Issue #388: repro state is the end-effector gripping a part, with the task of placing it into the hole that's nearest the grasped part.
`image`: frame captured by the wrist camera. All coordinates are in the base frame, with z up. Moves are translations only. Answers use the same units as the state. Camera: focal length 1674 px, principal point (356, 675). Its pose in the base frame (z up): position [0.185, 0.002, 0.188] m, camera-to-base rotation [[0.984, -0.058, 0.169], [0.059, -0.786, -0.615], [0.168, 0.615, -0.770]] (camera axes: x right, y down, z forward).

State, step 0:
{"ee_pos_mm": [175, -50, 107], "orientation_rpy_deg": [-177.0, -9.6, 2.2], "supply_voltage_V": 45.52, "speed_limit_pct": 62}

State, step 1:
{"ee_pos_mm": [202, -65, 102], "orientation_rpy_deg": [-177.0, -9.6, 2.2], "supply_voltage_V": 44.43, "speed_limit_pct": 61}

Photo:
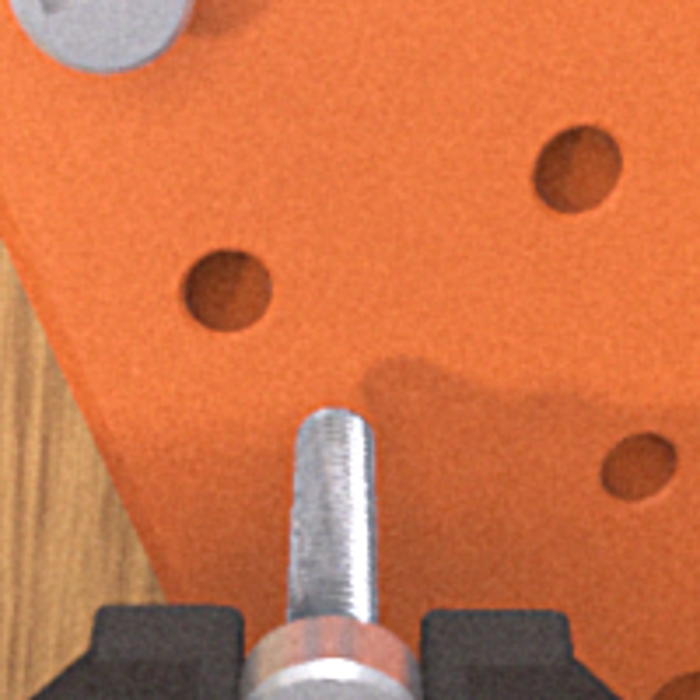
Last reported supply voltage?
44.43 V

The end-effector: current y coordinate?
-65 mm

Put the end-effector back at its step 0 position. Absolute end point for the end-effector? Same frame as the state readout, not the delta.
[175, -50, 107]
